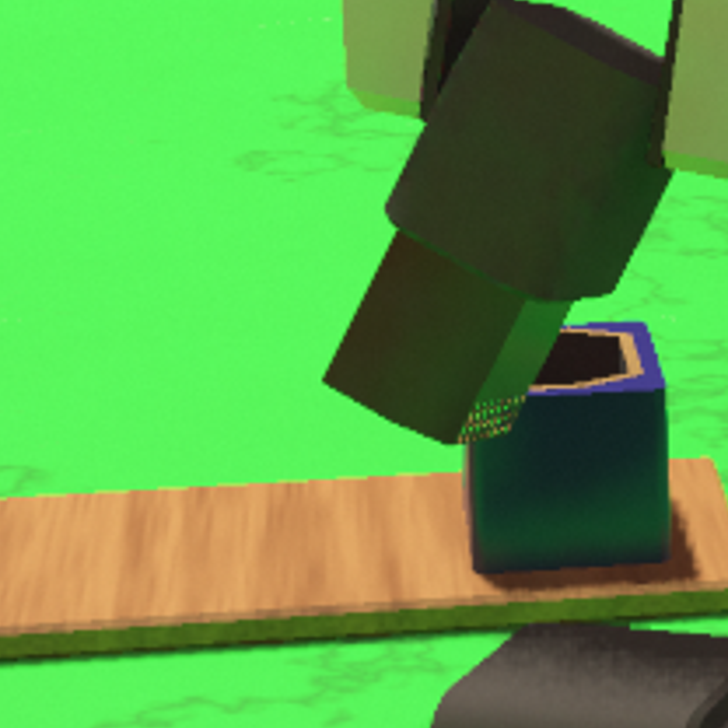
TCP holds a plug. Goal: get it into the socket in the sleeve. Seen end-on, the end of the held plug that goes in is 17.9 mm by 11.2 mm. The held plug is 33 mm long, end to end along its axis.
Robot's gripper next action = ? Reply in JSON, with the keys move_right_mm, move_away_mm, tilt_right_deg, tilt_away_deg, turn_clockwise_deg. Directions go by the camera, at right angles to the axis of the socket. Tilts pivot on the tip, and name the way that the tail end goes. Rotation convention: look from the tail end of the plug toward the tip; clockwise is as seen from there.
{"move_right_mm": 11.8, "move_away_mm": 35.7, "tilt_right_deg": -28, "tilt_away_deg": -2, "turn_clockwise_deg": -25}
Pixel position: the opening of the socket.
(559, 358)
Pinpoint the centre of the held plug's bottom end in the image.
(420, 409)
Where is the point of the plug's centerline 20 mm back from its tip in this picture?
(532, 189)
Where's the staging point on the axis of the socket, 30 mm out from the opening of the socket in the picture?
(549, 31)
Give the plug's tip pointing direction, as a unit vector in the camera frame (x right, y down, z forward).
[-0.46, 0.89, 0.07]
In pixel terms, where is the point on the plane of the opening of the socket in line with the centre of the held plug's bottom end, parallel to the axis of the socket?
(423, 479)
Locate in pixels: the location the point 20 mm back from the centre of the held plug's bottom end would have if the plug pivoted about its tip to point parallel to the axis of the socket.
(411, 165)
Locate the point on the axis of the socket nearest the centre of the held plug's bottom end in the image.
(557, 295)
